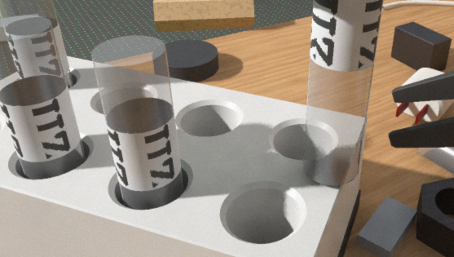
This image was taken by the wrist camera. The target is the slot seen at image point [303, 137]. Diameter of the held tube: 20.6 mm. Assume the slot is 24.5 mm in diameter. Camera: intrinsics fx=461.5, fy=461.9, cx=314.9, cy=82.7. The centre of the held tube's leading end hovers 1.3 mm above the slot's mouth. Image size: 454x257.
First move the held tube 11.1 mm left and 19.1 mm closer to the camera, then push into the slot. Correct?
Not yet. That move goes the wrong way. Move the held tube 11.1 mm left and 19.1 mm farther from the camera. Then guide it straight in.
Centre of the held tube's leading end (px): (330, 168)
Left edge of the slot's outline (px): (273, 135)
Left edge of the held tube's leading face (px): (305, 166)
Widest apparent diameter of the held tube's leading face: 50 px
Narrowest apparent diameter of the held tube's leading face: 33 px
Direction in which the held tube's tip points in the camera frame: [-0.06, 0.87, 0.50]
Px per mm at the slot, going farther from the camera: 1.5
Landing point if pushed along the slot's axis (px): (330, 170)
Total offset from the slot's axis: 22.1 mm
